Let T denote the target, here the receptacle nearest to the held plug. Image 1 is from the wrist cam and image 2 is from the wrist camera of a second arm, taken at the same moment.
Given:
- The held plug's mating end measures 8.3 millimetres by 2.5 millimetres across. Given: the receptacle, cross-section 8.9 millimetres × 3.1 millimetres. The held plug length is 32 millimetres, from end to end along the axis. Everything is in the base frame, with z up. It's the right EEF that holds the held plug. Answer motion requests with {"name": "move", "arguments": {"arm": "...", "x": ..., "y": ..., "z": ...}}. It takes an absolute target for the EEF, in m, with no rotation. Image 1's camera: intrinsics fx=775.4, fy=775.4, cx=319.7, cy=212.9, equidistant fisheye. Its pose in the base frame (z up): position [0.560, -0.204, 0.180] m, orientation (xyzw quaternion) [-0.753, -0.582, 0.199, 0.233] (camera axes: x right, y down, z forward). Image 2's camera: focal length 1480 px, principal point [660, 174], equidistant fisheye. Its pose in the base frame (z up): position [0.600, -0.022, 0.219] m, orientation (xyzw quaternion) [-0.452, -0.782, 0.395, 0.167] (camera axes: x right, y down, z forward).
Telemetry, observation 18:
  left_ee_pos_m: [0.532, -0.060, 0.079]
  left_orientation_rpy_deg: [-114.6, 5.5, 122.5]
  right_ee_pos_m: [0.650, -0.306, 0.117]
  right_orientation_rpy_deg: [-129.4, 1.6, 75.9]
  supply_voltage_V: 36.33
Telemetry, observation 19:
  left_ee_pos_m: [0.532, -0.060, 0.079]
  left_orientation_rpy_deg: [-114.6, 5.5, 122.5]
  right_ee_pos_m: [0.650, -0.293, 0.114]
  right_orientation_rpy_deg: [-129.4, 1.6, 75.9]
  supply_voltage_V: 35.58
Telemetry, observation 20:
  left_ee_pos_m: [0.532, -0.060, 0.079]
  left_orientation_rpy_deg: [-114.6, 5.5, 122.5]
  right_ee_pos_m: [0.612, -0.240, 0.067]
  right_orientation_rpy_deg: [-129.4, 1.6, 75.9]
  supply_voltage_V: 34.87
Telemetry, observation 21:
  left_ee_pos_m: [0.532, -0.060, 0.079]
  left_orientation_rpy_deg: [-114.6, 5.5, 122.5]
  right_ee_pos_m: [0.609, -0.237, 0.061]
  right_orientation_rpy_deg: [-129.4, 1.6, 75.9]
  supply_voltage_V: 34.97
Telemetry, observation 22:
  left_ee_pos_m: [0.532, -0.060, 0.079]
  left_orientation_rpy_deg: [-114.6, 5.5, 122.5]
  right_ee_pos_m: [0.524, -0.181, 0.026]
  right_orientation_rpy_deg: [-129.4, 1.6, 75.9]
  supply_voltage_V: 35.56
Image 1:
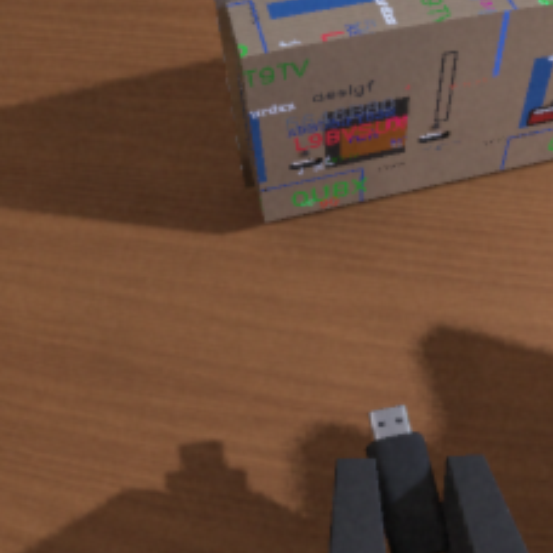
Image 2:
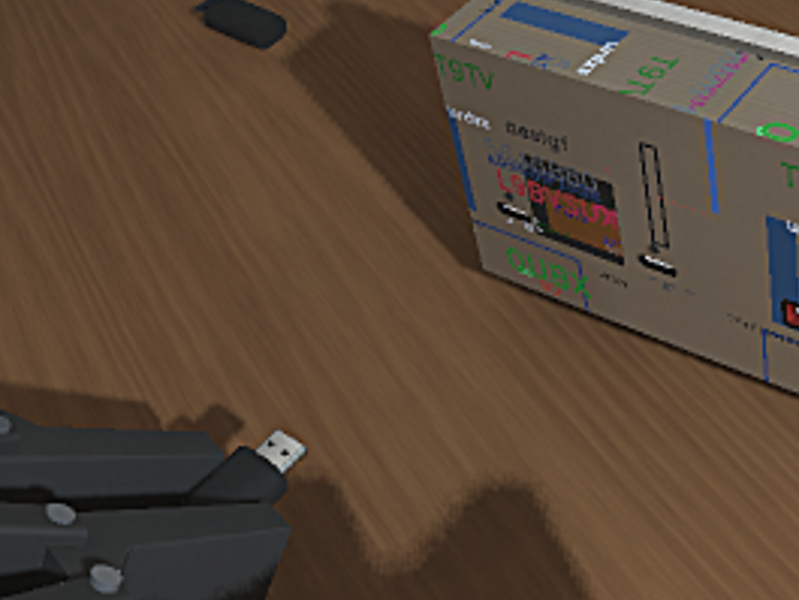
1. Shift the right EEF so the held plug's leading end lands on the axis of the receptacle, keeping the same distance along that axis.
{"name": "move", "arguments": {"arm": "right", "x": 0.524, "y": -0.182, "z": 0.026}}
